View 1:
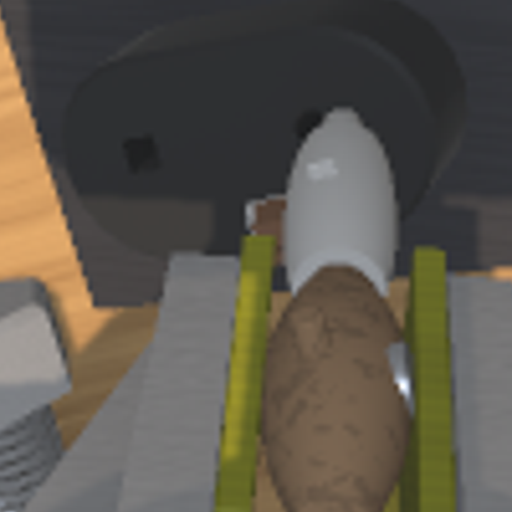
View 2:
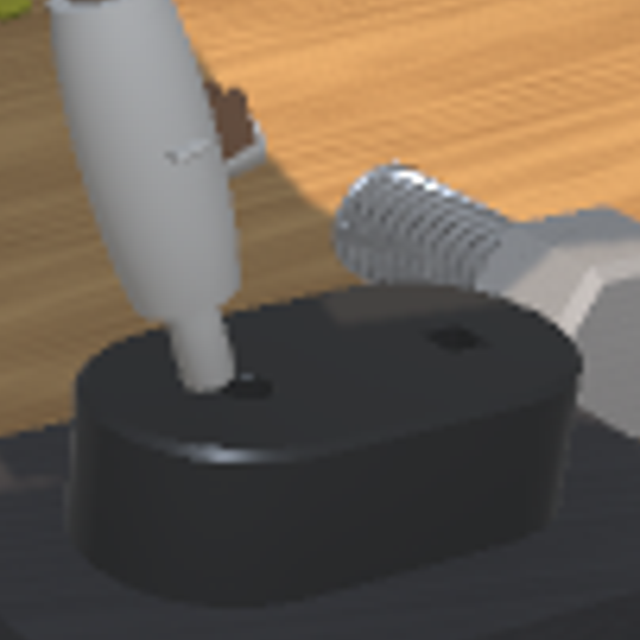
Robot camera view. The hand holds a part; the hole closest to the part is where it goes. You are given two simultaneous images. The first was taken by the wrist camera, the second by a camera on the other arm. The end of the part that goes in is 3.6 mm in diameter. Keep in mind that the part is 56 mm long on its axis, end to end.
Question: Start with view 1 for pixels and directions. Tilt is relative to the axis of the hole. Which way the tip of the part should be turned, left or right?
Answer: It should be turned to the right.

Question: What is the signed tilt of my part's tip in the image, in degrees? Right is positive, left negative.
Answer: -18°

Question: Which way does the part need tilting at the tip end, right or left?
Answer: Right

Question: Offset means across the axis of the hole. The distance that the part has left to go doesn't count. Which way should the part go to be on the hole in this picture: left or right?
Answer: left

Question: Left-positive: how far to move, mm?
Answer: 3.2 mm

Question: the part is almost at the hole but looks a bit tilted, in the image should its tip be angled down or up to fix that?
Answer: its tip should be angled down.

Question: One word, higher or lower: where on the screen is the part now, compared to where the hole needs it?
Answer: higher
